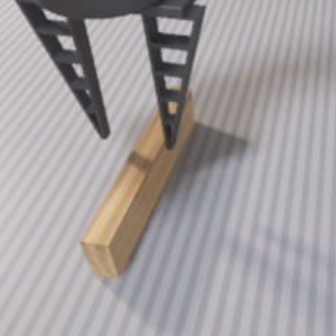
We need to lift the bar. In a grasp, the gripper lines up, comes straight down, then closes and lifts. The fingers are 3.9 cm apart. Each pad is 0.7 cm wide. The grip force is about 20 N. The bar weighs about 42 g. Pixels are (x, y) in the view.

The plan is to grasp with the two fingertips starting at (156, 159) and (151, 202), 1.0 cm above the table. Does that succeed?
No.
